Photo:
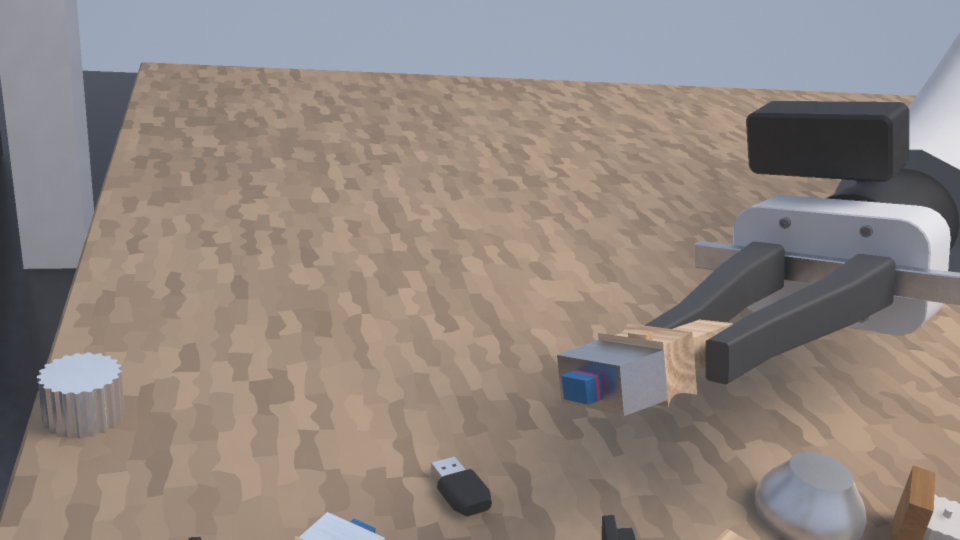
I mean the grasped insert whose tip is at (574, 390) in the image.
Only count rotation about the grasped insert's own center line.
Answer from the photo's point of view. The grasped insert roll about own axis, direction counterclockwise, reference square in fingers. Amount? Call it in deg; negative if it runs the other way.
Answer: 6

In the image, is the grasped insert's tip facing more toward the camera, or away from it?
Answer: toward

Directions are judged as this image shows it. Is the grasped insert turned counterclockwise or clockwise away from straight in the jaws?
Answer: counterclockwise

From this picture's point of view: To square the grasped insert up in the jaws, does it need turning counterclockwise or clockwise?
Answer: clockwise
